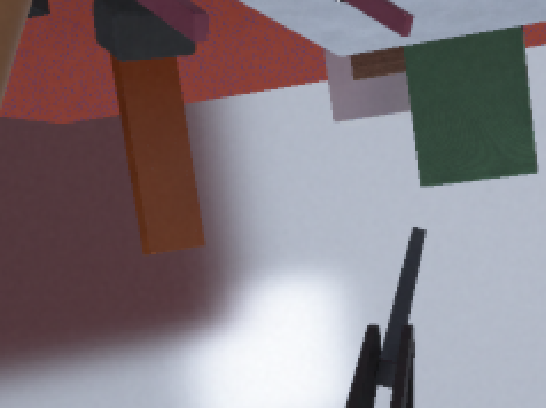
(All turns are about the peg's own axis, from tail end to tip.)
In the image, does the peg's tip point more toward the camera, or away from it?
Away
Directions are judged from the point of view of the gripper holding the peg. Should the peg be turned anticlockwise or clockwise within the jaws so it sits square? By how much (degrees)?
15.7° anticlockwise
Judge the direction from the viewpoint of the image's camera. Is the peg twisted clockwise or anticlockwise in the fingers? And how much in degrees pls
15.7° clockwise
